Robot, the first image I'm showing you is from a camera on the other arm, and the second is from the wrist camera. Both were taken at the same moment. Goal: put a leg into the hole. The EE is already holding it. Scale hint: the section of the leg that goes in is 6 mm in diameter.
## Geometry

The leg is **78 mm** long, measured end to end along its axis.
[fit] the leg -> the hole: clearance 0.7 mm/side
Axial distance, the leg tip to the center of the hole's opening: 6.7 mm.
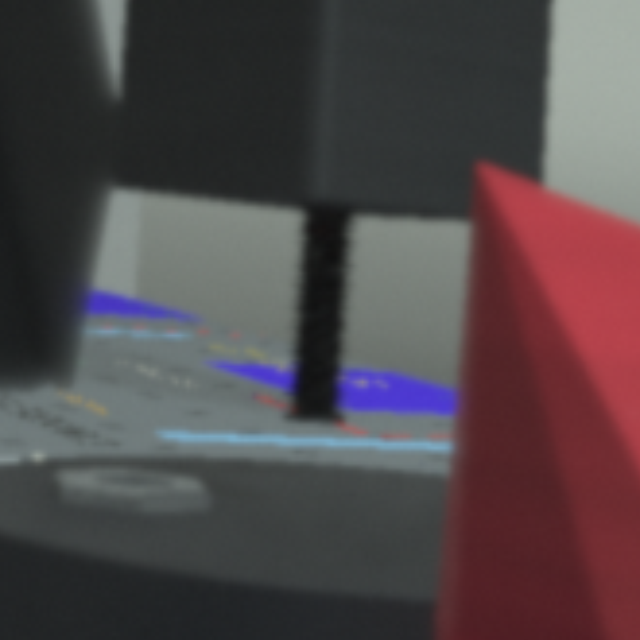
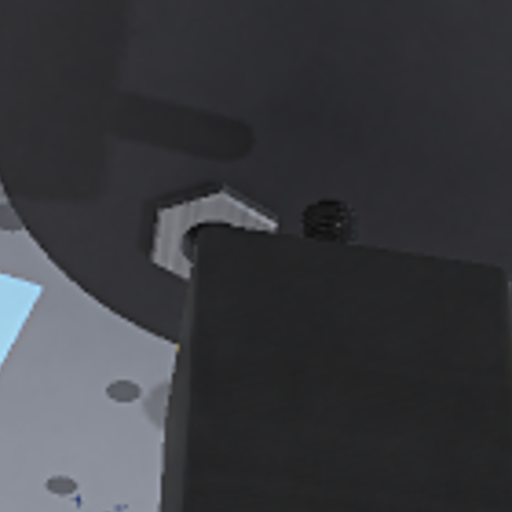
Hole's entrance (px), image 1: [132, 480]
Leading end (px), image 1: [314, 422]
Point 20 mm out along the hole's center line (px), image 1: [146, 257]
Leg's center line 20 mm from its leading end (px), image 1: [328, 198]
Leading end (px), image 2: [328, 219]
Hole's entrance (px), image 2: [213, 245]
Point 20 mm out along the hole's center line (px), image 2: [215, 384]
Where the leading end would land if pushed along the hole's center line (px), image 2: [325, 173]
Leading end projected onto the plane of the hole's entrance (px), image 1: [308, 495]
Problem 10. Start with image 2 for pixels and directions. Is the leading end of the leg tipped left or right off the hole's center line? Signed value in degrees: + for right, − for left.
2.9
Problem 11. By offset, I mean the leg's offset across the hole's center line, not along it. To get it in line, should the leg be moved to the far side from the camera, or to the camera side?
To the far side from the camera, 9.9 mm.
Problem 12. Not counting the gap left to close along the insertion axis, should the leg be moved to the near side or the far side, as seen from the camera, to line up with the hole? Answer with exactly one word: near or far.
far
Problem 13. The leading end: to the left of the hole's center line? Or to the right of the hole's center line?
Right
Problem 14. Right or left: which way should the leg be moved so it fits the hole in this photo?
left
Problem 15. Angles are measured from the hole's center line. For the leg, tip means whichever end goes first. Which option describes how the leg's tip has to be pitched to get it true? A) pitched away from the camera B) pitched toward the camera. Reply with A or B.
B
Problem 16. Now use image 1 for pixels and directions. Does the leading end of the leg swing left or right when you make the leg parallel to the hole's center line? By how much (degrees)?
0.6° left
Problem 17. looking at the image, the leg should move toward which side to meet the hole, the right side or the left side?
the left side
